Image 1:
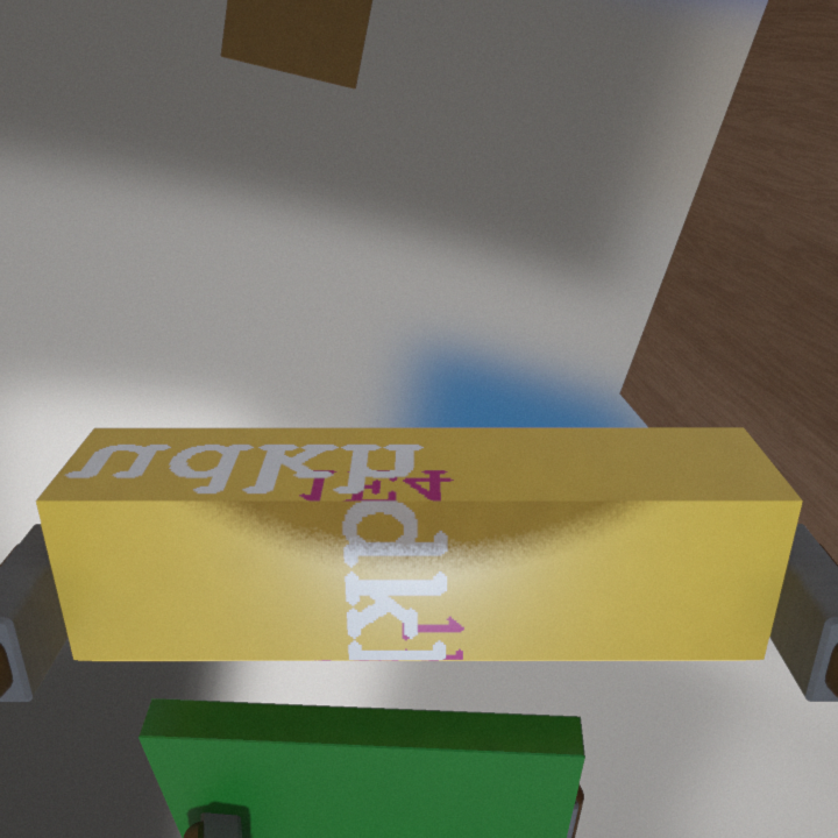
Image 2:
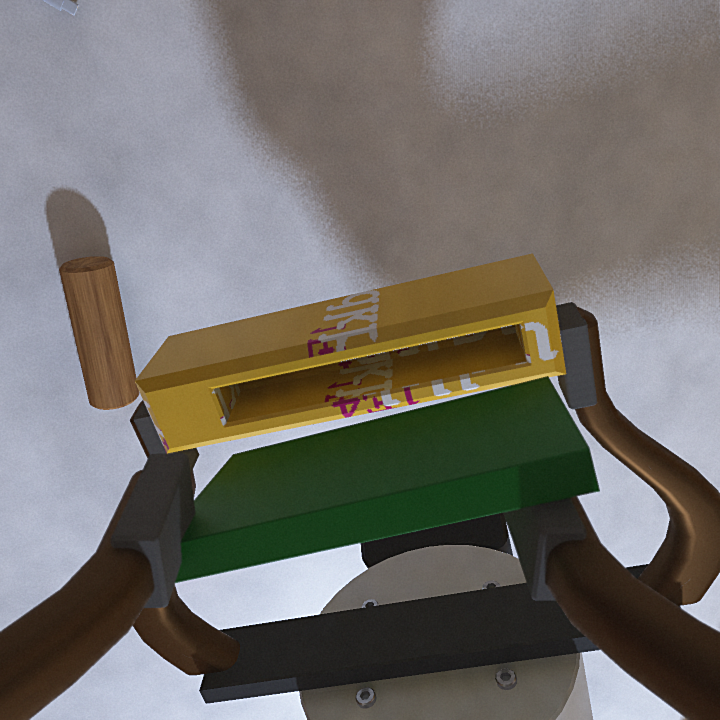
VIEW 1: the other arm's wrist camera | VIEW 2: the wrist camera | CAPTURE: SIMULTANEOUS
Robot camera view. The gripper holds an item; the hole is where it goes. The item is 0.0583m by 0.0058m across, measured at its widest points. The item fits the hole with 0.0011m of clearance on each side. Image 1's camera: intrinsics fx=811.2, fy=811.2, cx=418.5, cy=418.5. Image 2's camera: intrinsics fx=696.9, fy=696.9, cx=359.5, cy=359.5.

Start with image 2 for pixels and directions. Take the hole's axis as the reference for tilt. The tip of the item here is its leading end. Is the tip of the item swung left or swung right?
It's swung right.
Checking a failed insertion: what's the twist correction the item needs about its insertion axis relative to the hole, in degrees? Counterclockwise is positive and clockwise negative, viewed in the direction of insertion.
-3.1°
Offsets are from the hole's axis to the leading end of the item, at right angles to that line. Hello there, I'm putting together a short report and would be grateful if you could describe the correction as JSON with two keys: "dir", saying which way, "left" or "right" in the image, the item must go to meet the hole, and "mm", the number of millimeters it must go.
{"dir": "left", "mm": 5}
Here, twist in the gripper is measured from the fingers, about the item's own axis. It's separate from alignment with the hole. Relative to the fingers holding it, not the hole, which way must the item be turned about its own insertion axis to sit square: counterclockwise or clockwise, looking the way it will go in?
Clockwise
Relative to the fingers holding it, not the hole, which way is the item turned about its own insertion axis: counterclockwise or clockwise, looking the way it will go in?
Counterclockwise
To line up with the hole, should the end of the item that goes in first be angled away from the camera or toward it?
toward
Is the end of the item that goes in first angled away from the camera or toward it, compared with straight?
away
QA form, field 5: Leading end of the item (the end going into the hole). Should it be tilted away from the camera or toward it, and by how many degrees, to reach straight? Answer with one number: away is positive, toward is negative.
-12.5°
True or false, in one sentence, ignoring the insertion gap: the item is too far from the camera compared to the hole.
True, it is too far from the camera.
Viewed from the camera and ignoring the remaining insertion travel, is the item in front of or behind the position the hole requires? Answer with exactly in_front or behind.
behind
